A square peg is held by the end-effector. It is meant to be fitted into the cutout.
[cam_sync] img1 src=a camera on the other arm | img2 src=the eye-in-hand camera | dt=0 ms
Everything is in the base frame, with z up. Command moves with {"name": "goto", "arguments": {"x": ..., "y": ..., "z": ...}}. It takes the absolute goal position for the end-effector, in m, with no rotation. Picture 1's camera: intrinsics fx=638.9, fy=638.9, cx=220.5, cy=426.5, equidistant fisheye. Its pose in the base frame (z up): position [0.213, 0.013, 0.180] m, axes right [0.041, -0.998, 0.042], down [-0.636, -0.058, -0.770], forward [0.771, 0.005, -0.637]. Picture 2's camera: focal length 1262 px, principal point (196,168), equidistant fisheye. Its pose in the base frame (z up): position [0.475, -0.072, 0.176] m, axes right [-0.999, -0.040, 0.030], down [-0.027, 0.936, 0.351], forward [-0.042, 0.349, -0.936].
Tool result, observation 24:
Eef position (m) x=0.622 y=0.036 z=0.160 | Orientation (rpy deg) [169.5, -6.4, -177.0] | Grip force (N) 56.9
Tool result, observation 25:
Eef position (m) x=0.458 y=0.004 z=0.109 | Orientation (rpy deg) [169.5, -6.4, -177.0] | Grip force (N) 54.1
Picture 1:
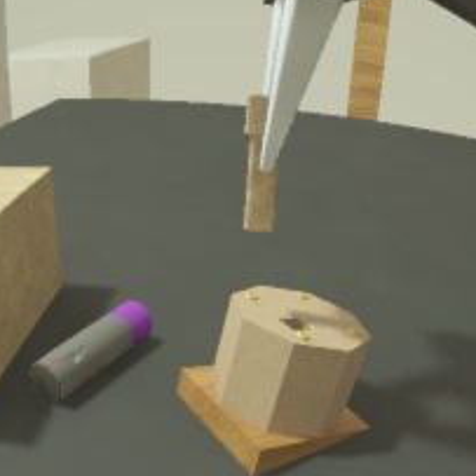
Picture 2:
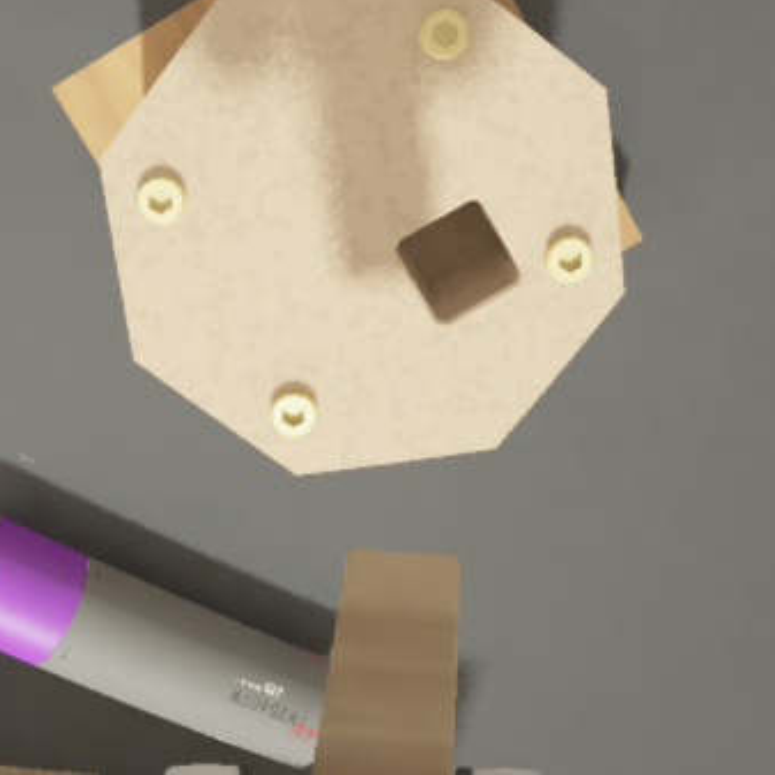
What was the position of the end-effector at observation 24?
x=0.622 y=0.036 z=0.160
